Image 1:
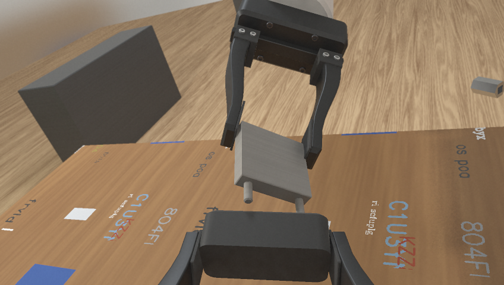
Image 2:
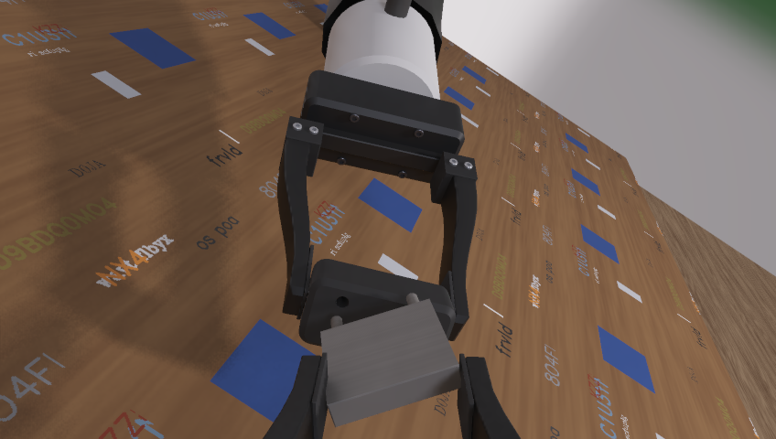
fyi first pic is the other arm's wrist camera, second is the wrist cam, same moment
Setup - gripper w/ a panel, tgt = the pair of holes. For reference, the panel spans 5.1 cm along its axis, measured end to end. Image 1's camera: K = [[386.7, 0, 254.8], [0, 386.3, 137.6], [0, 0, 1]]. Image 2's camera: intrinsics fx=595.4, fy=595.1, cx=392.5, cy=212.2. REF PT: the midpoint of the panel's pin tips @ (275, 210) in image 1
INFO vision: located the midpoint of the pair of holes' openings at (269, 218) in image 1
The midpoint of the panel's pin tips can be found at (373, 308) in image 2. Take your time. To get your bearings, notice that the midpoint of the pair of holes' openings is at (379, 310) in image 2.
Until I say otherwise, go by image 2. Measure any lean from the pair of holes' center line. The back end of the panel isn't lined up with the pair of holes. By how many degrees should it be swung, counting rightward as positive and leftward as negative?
-5°
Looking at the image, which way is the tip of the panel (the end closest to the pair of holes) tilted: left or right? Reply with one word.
left
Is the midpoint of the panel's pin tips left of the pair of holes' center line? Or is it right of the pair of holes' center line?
left
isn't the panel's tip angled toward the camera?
yes
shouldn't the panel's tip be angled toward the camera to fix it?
no
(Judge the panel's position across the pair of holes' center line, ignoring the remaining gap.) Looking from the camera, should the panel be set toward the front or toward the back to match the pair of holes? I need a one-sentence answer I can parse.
It should be set toward the back.
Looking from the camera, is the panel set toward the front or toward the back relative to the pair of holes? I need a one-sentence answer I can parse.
It is set toward the front.
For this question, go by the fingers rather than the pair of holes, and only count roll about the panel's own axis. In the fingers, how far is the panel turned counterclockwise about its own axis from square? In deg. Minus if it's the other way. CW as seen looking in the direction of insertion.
14
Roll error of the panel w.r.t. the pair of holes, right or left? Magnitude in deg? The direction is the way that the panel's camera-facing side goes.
30° left
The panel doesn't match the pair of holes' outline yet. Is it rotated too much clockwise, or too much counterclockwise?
It's rotated too much counterclockwise.
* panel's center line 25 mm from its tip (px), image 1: (272, 170)
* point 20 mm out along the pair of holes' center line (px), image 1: (270, 185)
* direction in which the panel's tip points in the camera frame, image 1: [0.02, 0.68, -0.73]
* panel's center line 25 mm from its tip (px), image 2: (383, 346)
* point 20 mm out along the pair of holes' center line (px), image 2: (382, 339)
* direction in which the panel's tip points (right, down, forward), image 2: [-0.16, -0.35, 0.92]
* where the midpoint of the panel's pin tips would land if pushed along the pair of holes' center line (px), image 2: (373, 304)
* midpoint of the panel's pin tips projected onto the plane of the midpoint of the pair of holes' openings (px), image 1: (275, 215)
